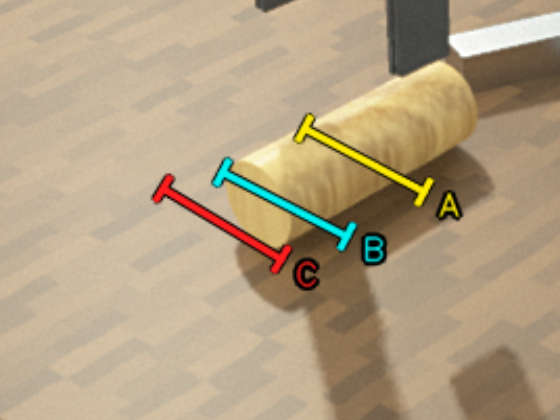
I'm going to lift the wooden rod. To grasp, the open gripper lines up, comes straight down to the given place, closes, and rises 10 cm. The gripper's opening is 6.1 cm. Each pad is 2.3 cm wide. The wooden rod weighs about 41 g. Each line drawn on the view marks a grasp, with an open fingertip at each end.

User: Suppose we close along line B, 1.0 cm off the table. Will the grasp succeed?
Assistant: Yes
